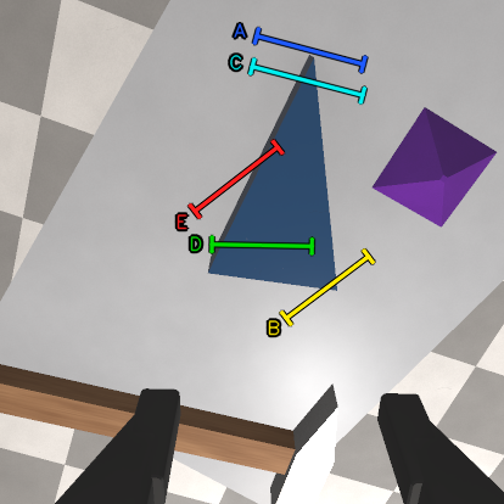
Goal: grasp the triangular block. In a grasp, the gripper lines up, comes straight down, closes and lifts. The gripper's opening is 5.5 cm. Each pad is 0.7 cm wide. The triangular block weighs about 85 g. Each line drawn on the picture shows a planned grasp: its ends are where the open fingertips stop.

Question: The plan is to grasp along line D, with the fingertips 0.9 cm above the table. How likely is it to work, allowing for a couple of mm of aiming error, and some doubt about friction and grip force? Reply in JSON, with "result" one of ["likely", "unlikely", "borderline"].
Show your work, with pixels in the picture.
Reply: Open fingertips: [211, 244] and [311, 246]
Way in: a finger hits the triangular block at [333, 248].
Answer: {"result": "unlikely"}
